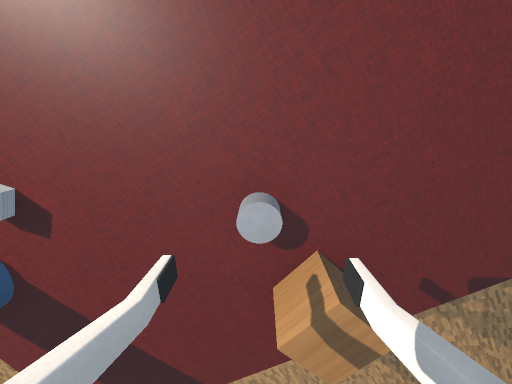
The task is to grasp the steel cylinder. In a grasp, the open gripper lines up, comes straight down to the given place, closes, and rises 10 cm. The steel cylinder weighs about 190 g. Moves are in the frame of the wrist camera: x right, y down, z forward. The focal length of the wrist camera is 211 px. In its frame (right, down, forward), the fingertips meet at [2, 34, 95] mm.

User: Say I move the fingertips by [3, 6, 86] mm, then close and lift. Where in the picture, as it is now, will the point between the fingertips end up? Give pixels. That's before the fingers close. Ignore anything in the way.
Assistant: [260, 238]

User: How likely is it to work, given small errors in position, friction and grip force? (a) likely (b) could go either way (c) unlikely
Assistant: c

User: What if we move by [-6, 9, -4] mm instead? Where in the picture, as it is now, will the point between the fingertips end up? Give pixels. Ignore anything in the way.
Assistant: [246, 292]

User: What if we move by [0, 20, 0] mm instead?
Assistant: [259, 312]
